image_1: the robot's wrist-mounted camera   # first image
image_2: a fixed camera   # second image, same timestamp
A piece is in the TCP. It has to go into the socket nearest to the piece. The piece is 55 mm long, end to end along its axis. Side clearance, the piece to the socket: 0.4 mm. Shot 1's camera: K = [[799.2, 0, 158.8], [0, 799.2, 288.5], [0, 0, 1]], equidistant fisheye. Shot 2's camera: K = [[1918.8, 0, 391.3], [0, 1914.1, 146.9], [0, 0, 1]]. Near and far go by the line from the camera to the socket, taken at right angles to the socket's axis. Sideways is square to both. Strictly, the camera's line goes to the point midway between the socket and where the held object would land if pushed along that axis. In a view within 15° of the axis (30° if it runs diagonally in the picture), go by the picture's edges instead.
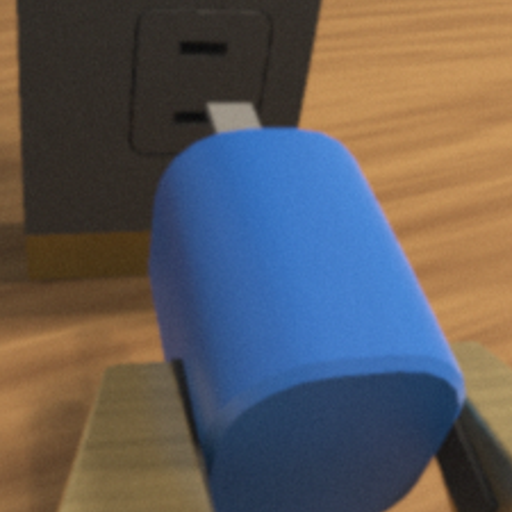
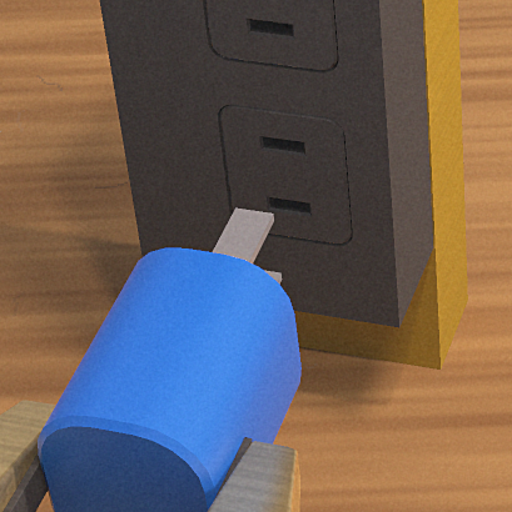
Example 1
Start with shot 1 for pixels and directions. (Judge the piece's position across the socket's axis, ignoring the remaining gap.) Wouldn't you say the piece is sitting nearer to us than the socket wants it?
No
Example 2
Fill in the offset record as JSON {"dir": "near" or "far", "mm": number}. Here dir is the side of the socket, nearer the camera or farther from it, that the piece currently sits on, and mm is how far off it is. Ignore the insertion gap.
{"dir": "far", "mm": 1.6}
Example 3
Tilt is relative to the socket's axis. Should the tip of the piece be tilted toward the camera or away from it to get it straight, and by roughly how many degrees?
Away from the camera, 2°
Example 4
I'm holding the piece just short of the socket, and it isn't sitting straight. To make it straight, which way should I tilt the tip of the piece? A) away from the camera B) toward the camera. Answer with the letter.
A
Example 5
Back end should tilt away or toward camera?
toward
